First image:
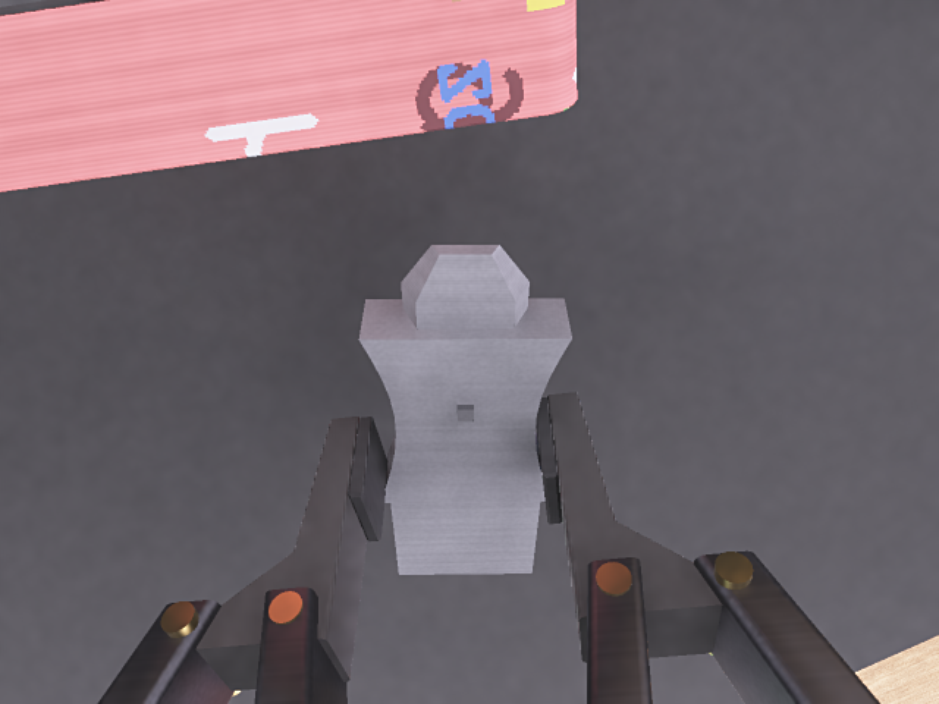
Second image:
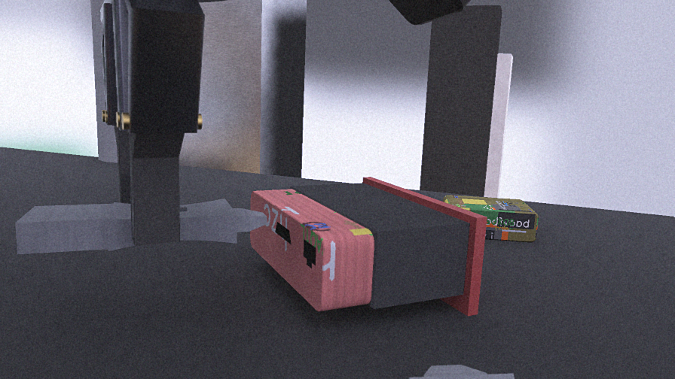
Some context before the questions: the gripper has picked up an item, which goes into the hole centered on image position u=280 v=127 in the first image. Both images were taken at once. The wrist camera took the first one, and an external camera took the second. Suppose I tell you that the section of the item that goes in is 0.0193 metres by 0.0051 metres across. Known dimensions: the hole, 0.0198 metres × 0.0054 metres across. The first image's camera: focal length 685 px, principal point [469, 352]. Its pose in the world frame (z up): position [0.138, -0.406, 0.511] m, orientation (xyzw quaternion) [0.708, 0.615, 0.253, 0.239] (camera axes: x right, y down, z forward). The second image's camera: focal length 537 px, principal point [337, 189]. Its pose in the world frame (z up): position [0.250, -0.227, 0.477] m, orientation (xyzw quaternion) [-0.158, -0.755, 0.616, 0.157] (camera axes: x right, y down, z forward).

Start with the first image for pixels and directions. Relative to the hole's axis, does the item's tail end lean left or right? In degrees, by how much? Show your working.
Leading end at [465, 249]
50 mm back along its center line: [465, 476]
If it were straight, that would be at [497, 474]
The difference has a component of 31.6 px left
At about 5.31 px/mm, that's 31.6 / 5.31 = 6.0 mm
Its tail end leans asin(6.0 / 50) = 7° that way, so its leading end points right
So: left, 7 deg
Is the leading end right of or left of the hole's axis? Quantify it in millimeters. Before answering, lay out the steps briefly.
Leading end at [465, 249], hole at [280, 127]
Gap along the axis ≈ 15.9 mm
Pushed straight in, it lands at [450, 142]
Its miss has a component of 161.3 px right
Scale that way ≈ 7.55 px/mm
Offset = 161.3 / 7.55 = 21.4 mm
So: right, 21.4 mm
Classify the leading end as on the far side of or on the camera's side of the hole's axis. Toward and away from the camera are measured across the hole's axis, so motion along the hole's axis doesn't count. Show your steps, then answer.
The first image: leading end at [465, 249], hole at [280, 127]
The second image: leading end at [264, 217], hole at [282, 232]
Let g be the gap along the axis, d the offset away from the first image's camera, and s the offset to the right in the first image
s ≈ 21.4 mm
In the first image it looks 21.3 mm out along the axis: 0.94 g - 0.34 d + 0.04 s = 21.3
In the second image it looks -5.7 mm across the axis (down is positive): 0.91 d + 0.42 s = -5.7
Solving: g = 15.9 mm, d = -16.1 mm
So: camera's side
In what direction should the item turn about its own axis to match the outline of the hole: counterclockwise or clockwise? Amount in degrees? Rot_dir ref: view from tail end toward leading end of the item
clockwise, 3 deg
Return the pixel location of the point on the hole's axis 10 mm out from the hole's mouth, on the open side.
[300, 191]
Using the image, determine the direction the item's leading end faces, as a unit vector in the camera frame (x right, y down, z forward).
[0.00, -0.76, -0.65]
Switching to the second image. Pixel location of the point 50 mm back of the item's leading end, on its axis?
[115, 224]
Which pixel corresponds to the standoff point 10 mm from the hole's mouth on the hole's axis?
[259, 234]
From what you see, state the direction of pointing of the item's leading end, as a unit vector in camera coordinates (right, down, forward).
[0.95, -0.03, 0.32]
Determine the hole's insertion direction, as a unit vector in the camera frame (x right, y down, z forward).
[0.90, -0.05, 0.43]
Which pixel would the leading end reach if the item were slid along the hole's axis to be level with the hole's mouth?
[305, 214]
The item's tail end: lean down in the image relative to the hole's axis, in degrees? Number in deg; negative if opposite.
-2
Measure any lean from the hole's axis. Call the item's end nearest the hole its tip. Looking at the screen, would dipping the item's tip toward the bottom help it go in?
No
